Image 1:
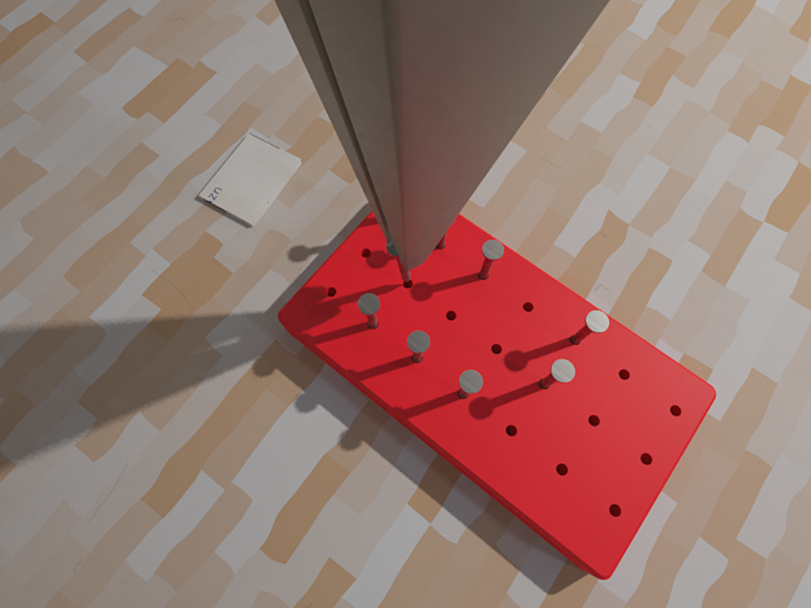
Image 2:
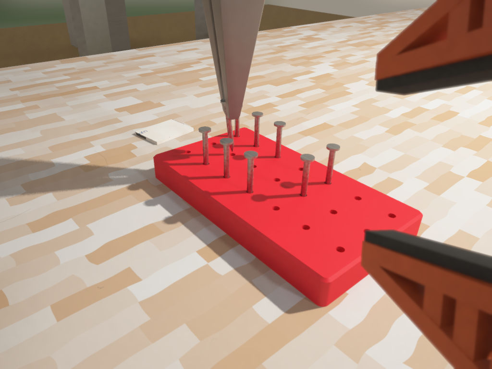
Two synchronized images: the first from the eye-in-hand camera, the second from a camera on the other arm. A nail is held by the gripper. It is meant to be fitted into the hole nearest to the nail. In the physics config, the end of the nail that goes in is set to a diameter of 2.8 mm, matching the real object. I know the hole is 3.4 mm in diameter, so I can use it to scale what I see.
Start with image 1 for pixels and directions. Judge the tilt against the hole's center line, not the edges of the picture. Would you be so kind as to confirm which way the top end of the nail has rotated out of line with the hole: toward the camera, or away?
Toward
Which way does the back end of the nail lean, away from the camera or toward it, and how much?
Toward the camera, 2.8 degrees.
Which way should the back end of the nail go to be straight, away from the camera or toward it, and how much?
Away from the camera, 2.8 degrees.
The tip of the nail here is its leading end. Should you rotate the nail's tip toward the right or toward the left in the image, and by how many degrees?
Toward the left, 5.3°
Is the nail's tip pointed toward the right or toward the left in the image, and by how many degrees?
Toward the right, 5.3°
